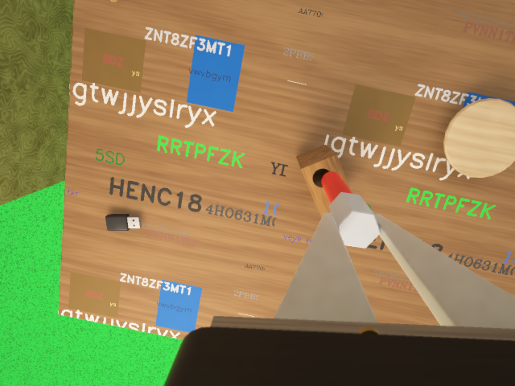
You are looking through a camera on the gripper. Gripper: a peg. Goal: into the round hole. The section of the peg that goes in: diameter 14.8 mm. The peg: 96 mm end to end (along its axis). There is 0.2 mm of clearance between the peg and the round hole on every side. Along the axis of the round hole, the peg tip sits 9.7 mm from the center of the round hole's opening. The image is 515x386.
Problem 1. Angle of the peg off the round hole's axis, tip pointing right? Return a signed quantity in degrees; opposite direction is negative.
+1
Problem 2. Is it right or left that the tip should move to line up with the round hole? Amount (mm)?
5.4 mm left
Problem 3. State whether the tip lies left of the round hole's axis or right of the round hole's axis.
Right
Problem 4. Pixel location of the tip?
(331, 181)
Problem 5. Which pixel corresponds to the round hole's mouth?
(322, 178)
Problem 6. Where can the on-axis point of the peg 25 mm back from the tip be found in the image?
(336, 190)
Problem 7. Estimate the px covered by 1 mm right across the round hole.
1.3
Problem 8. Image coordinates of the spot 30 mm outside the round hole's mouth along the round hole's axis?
(328, 187)
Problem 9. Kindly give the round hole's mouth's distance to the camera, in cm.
26.6 cm
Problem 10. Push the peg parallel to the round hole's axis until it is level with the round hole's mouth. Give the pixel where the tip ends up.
(329, 178)
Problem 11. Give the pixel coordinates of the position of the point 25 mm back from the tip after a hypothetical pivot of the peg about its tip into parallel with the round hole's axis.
(337, 189)
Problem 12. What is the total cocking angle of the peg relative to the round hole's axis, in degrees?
2
